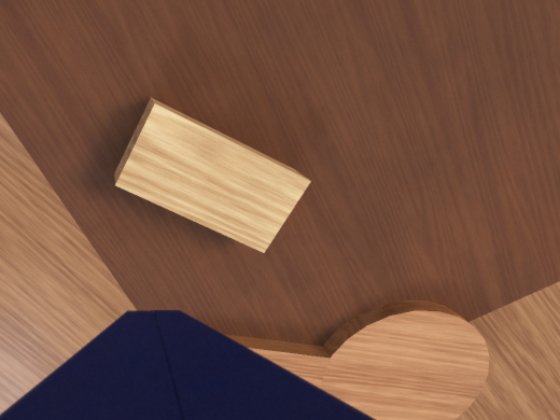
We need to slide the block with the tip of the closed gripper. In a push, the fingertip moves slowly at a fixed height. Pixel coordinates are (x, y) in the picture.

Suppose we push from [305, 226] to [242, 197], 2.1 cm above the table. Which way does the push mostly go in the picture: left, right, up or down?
left

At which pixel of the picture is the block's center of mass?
[208, 176]

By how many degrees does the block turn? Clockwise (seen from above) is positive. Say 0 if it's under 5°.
0
